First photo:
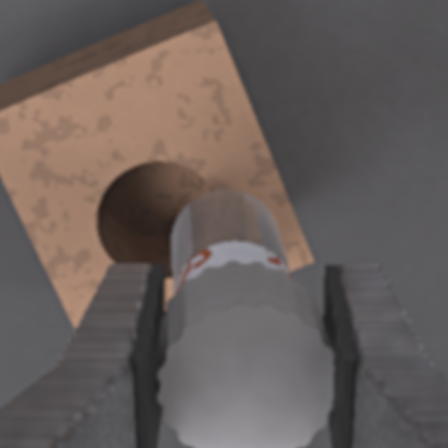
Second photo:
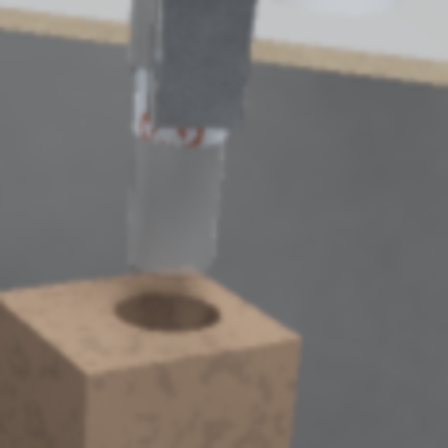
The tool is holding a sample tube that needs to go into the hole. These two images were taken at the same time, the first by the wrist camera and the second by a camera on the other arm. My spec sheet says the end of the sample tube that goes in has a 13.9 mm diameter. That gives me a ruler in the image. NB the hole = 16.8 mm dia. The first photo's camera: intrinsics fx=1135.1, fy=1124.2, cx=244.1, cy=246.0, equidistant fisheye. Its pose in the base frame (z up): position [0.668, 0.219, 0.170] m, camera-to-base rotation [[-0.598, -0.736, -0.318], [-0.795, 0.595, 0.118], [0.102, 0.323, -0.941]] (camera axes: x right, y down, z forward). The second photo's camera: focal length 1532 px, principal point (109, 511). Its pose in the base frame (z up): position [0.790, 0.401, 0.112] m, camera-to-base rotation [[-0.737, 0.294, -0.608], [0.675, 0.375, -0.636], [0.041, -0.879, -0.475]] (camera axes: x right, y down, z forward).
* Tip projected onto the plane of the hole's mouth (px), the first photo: (222, 226)
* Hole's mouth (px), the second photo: (167, 312)
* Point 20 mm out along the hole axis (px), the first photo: (164, 272)
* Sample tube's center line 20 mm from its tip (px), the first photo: (234, 295)
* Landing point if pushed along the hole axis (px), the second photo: (166, 293)
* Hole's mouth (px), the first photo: (158, 221)
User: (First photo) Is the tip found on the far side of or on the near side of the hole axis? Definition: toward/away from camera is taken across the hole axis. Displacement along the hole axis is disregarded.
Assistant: Far side
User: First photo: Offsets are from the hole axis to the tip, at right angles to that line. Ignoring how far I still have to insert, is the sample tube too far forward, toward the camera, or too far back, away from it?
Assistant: It's too far back.
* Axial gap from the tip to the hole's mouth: 5 mm
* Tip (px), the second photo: (168, 264)
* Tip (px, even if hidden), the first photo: (225, 237)
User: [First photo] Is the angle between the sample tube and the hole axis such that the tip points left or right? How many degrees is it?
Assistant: 2.2° right
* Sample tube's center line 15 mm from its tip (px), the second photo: (176, 172)
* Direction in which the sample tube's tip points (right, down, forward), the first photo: [-0.07, -0.34, 0.94]
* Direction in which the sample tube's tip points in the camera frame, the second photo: [-0.06, 0.86, 0.50]
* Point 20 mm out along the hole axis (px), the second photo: (175, 185)
